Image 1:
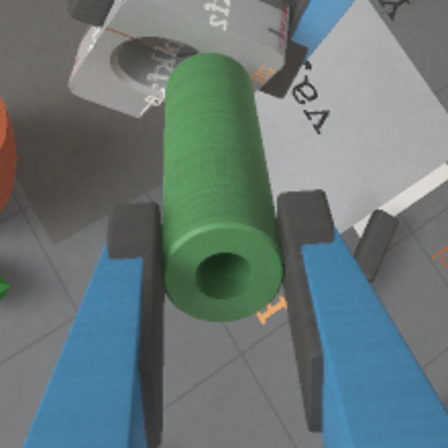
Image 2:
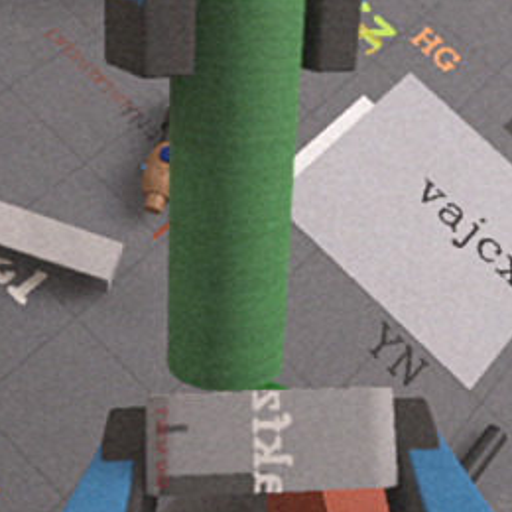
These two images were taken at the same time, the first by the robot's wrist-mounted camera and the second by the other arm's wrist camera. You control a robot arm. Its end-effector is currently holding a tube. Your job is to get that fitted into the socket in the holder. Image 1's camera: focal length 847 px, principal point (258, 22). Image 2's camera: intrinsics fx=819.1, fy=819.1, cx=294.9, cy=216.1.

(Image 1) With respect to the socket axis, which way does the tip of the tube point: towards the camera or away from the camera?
away

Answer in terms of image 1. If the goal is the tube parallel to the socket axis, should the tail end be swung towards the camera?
no

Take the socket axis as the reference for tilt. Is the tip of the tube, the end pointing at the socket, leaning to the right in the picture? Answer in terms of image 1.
No

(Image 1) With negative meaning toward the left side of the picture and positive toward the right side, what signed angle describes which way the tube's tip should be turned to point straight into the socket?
+6°
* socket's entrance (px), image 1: (162, 69)
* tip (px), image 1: (209, 92)
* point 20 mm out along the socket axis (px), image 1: (147, 137)
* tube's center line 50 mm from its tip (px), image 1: (218, 212)
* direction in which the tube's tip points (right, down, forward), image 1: [-0.09, -0.39, 0.91]
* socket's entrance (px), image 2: (284, 390)
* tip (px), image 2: (224, 361)
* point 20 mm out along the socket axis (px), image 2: (281, 288)
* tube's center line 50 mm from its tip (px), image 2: (234, 99)
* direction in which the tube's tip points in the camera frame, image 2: [-0.06, 0.95, 0.32]
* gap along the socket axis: 5.7 mm
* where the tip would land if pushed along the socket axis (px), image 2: (225, 392)
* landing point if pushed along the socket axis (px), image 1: (212, 73)

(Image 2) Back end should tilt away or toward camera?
away

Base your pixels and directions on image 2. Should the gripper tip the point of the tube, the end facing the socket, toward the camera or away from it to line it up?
Toward the camera
